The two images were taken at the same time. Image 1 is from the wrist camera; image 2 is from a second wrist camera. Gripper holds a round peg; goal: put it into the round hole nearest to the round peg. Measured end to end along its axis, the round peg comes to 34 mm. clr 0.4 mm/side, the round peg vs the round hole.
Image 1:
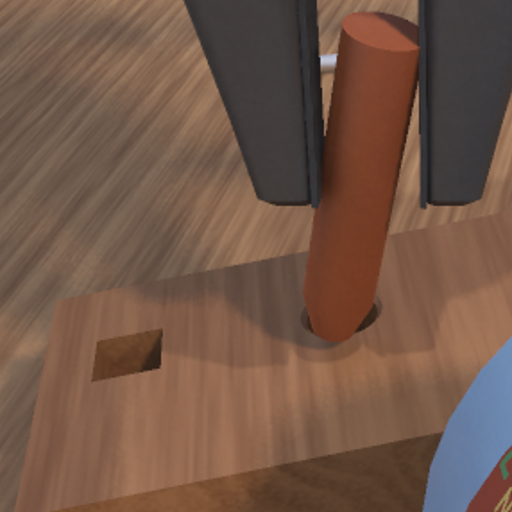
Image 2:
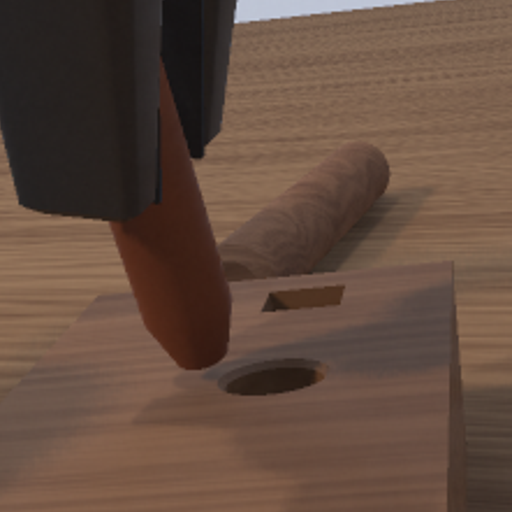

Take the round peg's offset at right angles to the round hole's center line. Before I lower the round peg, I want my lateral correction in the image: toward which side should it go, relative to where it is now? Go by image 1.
The right.
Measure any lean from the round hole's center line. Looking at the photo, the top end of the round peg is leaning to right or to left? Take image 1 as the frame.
right
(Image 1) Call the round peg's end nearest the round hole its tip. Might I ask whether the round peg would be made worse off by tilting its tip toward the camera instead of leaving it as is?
No
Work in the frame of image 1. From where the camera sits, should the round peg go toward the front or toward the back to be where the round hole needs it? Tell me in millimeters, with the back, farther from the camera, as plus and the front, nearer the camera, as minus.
+6 mm
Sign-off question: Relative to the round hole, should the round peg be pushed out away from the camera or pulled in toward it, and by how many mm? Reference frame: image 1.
Out away from the camera, 6 mm
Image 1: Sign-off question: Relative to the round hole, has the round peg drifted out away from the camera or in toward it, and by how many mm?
In toward the camera, 6 mm
